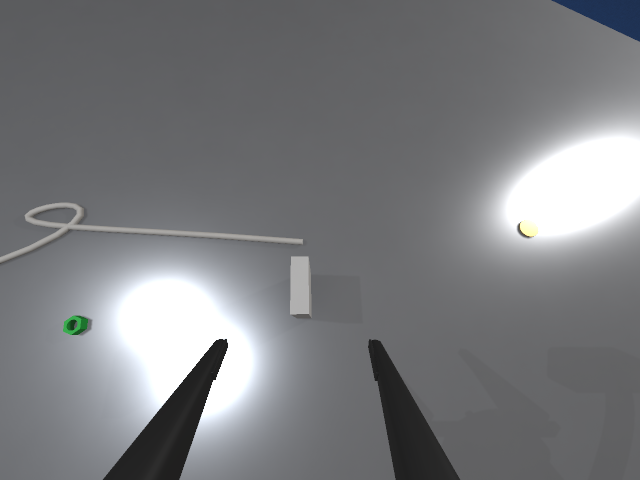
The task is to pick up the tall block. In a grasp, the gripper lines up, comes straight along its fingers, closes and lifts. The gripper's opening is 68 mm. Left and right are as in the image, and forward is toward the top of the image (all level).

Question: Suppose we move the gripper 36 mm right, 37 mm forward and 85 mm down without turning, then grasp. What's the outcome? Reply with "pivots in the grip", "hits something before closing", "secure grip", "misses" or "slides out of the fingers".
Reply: hits something before closing
